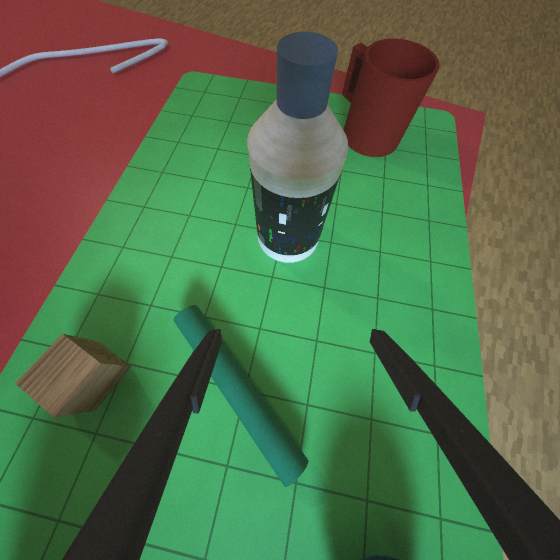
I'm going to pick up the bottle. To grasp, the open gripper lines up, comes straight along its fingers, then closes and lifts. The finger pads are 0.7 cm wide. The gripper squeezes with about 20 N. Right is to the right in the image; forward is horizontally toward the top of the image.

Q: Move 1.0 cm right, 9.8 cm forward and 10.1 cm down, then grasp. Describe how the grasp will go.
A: It slips out as the fingers close.
